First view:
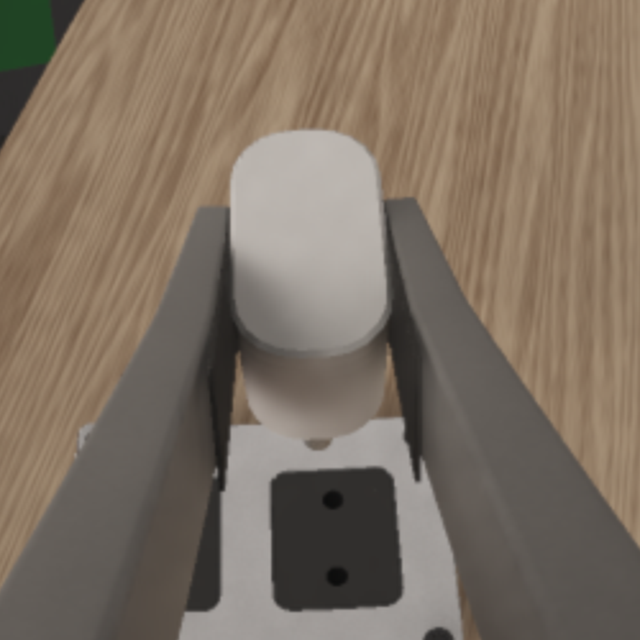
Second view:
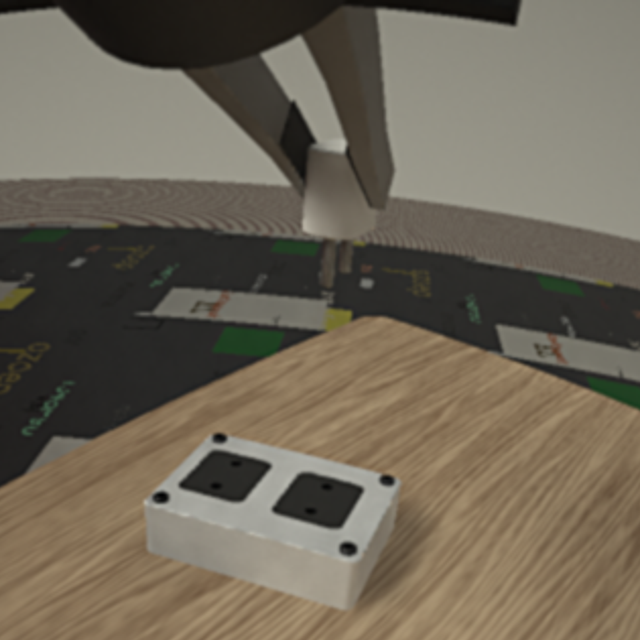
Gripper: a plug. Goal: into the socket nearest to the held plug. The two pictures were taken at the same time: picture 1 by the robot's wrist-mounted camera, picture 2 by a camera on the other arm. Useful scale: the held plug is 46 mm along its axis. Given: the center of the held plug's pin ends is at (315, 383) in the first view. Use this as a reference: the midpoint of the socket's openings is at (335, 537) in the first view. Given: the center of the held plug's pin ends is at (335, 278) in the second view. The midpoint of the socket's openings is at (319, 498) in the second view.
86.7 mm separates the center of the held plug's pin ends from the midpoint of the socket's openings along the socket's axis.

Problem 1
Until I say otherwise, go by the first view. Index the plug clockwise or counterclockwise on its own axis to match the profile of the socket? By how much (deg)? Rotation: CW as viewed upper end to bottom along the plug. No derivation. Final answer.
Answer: 0°
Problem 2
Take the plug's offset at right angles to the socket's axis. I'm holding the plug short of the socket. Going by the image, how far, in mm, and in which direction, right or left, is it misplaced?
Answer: 2.8 mm, left
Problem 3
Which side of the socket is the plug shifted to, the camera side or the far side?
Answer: The far side, 2.7 mm.
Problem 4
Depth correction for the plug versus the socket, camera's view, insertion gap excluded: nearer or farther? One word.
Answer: nearer
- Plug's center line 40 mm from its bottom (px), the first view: (309, 258)
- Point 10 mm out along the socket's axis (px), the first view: (335, 526)
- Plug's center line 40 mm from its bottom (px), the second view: (345, 163)
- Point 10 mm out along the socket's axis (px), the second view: (321, 476)
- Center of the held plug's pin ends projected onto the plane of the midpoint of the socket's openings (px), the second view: (315, 493)
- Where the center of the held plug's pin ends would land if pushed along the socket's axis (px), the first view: (322, 527)
